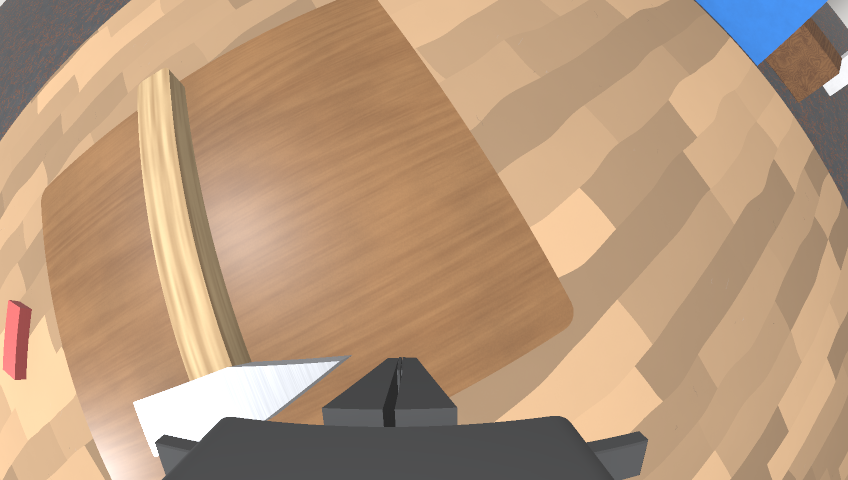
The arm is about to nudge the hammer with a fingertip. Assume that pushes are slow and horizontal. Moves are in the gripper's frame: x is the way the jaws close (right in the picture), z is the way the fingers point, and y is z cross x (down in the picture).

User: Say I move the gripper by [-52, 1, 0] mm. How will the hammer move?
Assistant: It slides, and turns counterclockwise by about 5° (seen from above).

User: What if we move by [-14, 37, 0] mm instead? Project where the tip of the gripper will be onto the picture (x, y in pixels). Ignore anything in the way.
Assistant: [374, 449]

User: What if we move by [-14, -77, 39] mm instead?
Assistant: [372, 194]

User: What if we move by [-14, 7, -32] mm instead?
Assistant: [359, 428]
